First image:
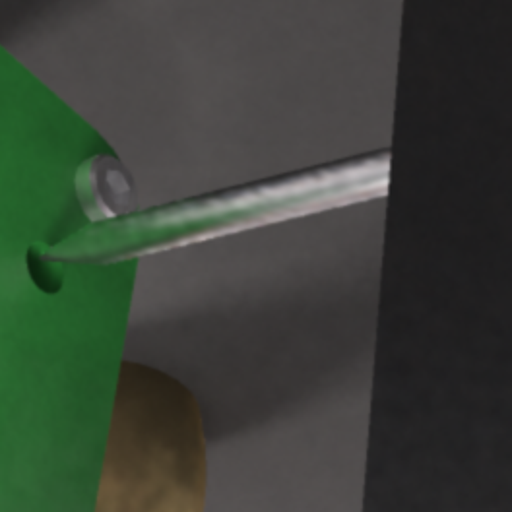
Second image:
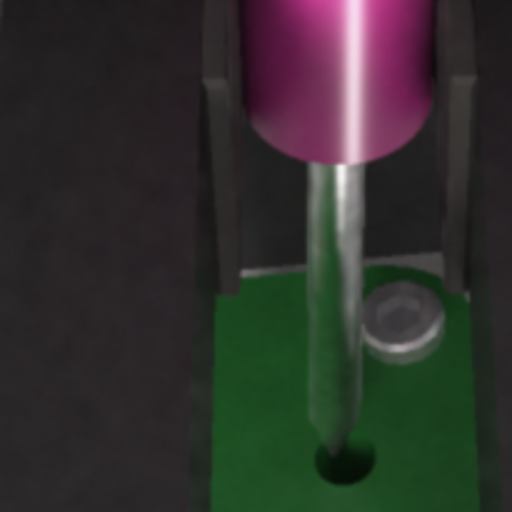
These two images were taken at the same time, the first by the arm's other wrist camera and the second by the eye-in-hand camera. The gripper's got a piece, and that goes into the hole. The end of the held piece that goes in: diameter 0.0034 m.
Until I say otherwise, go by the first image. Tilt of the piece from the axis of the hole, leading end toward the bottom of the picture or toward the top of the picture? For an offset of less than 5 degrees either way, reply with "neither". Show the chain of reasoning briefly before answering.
Leading end at (41, 257)
20 mm back along its center line: (279, 198)
If it were straight, that would be at (257, 172)
The difference has a component of 31.7 px toward the bottom of the picture
At about 13.88 px/mm, that's 31.7 / 13.88 = 2.3 mm
Its tail end leans asin(2.3 / 20) = 7° that way, so its leading end points toward the top of the picture
Final answer: up

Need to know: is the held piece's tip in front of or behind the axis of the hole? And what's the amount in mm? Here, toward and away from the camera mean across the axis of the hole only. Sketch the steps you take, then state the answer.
The first image: leading end at (41, 257), hole at (45, 267)
The second image: leading end at (333, 452), hole at (345, 458)
Let g be the gap along the axis, d the offset away from the first image's camera, and s the offset downward in the first image
s ≈ -0.8 mm
In the first image it looks 0.0 mm out along the axis: 0.8 g + 0.59 d = 0.0
In the second image it looks -0.6 mm across the axis (right is positive): 0.82 d + 0.57 s = -0.6
Solving: g = 0.1 mm, d = -0.2 mm
Final answer: in front, 0.2 mm

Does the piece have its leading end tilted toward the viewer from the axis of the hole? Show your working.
Leading end at (41, 257)
20 mm back along its center line: (279, 198)
If it were straight, that would be at (257, 172)
The difference has a component of 13.5 px away from the viewer
At about 7.1 px/mm, that's 13.5 / 7.1 = 1.9 mm
Its tail end leans asin(1.9 / 20) = 5° that way, so its leading end points toward the viewer
Final answer: yes
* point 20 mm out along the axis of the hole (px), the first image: (260, 183)
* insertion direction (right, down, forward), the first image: [-0.87, 0.33, 0.38]
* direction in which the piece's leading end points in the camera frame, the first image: [-0.93, 0.23, 0.28]
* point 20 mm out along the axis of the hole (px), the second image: (298, 284)
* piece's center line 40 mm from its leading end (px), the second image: (337, 69)
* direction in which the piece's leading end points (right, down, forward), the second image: [0.01, 0.66, 0.75]
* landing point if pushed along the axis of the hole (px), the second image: (334, 454)
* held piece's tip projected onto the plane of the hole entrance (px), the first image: (39, 258)
